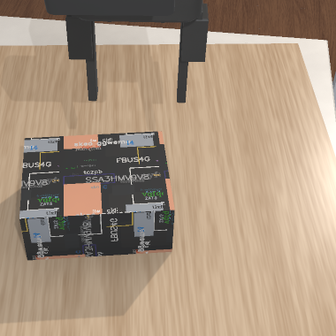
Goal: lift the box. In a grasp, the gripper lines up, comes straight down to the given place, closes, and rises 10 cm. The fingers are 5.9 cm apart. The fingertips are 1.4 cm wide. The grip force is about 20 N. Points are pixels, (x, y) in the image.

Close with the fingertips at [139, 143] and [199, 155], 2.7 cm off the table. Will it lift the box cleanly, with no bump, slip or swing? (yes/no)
no
